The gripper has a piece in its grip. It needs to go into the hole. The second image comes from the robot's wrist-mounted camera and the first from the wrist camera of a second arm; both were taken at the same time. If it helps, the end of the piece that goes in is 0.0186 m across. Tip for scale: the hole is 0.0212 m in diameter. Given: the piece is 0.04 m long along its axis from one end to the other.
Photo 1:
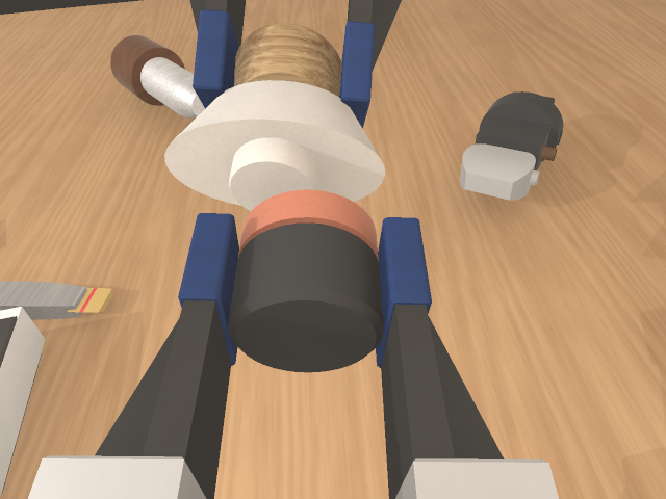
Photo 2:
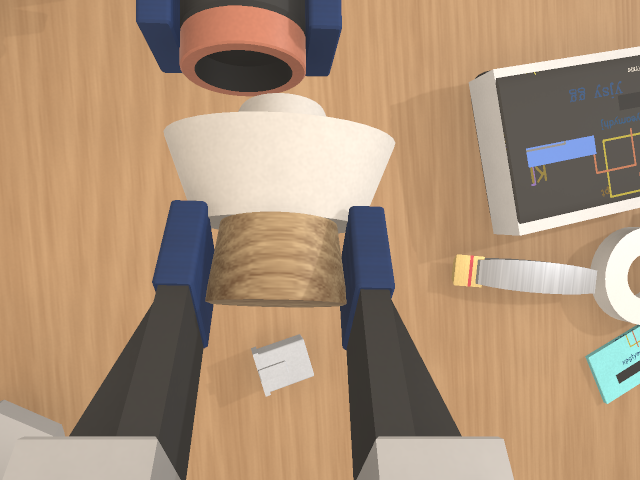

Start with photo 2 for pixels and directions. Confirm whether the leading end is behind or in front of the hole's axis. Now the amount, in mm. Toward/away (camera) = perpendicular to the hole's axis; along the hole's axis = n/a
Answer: 3.3 mm in front
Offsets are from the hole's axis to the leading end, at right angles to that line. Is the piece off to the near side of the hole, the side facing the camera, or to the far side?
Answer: near
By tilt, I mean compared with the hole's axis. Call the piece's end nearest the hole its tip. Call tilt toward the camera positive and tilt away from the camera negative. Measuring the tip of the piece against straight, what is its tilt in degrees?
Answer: -5°
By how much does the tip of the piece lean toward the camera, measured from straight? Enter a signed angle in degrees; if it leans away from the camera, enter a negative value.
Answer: -5°
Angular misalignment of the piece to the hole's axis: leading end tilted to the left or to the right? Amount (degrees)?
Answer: 2° right
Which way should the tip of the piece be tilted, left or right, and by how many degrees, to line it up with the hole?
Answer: Left, 2 degrees
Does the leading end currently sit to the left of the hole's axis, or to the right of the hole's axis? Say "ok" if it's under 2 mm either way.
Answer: Right
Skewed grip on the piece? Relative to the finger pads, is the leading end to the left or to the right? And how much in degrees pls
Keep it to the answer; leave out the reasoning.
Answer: 0°
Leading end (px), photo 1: (272, 191)
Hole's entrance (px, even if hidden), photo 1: (309, 237)
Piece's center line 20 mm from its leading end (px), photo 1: (281, 127)
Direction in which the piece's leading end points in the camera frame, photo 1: [-0.04, 0.82, -0.58]
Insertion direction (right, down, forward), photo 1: [0.00, 0.76, -0.65]
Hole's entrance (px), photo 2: (244, 73)
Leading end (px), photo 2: (282, 112)
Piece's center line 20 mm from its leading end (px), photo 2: (279, 204)
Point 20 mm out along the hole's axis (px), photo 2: (244, 162)
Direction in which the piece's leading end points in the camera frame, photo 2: [0.01, -0.98, 0.18]
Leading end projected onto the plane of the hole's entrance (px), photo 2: (282, 67)
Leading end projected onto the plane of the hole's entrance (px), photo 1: (268, 225)
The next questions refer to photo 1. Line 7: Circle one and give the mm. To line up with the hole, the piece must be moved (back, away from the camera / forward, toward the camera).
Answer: Back, away from the camera, 2.5 mm
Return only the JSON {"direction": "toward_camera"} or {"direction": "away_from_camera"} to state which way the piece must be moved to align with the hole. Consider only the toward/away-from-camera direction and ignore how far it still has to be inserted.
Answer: {"direction": "away_from_camera"}
